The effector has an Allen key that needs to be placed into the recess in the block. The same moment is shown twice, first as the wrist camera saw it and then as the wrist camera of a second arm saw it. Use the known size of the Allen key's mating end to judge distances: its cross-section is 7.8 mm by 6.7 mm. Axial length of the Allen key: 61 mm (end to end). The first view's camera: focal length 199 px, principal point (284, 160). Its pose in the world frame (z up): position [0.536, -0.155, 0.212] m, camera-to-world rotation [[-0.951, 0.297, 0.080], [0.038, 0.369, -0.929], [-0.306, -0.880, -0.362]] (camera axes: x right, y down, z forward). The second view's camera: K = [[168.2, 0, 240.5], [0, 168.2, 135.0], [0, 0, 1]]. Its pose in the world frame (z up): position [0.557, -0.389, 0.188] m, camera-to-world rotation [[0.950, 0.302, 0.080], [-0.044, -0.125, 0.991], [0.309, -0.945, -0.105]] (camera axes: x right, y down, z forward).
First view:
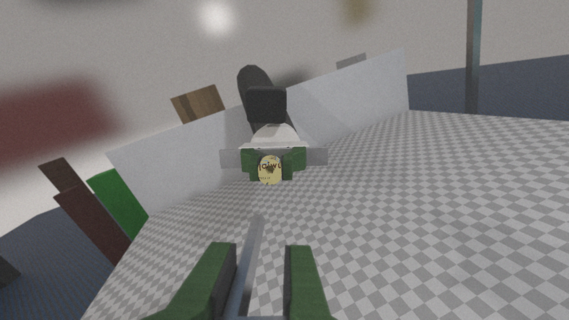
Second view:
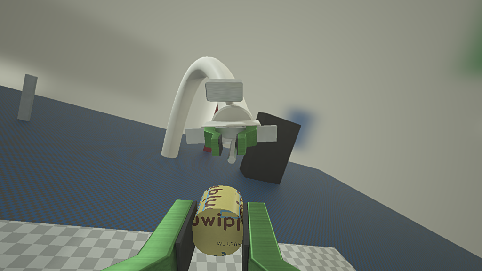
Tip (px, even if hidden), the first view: (258, 219)
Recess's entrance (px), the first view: (269, 169)
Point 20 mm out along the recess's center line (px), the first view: (267, 177)
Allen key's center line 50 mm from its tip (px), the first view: (235, 308)
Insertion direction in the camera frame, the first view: [0.01, -0.24, 0.97]
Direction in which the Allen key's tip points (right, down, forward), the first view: [0.01, -0.24, 0.97]
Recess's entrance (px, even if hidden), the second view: (221, 202)
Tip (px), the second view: (231, 160)
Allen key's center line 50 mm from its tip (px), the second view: (233, 142)
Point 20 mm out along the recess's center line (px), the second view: (225, 180)
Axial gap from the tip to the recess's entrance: 68.3 mm
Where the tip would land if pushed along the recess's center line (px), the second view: (223, 215)
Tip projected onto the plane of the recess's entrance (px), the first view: (269, 178)

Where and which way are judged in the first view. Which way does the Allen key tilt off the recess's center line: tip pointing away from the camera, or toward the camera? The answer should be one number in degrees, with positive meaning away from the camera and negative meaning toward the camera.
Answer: 0

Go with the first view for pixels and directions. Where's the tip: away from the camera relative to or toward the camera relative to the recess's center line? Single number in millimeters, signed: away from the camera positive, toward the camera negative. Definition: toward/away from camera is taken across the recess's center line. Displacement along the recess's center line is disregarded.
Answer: +7.6

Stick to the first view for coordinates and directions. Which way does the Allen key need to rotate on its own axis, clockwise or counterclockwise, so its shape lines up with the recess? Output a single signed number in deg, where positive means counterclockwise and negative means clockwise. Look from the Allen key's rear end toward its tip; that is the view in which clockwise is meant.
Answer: 0
